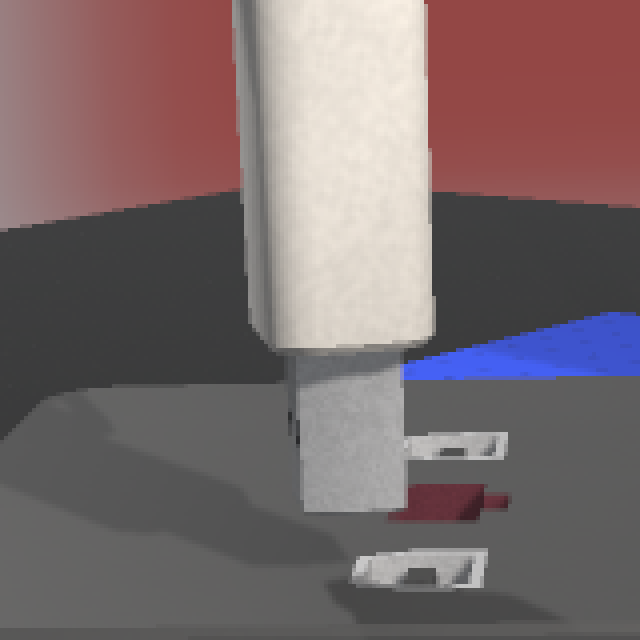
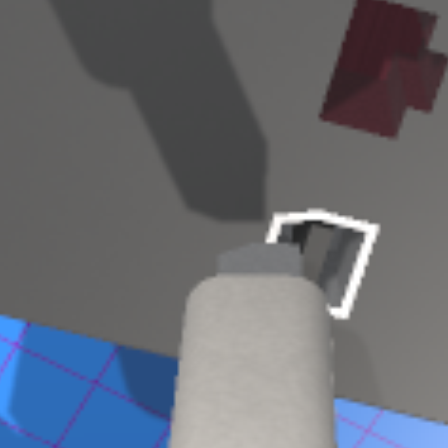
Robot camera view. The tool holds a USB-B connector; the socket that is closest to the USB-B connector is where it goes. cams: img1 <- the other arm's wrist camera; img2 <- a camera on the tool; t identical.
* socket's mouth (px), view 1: (418, 569)
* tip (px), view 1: (347, 502)
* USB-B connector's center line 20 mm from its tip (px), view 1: (335, 218)
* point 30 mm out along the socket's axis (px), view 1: (405, 144)
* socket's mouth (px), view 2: (313, 260)
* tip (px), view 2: (259, 281)
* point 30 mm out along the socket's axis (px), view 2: (320, 446)
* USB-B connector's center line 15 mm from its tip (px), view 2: (256, 370)
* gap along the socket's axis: 5.3 mm
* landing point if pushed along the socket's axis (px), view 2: (260, 254)
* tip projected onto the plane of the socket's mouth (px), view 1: (350, 573)

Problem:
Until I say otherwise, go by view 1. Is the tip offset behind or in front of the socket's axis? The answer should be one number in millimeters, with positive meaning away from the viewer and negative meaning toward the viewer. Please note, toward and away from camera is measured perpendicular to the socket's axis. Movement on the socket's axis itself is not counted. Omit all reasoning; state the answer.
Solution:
-0.3

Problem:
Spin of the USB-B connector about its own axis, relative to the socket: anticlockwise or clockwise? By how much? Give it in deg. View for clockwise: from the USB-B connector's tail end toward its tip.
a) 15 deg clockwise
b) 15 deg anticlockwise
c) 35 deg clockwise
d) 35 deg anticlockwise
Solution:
b

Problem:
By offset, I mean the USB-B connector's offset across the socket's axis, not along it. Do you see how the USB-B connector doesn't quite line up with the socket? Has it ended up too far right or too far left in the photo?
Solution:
It's ended up too far left.

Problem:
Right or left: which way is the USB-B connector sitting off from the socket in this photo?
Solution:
left
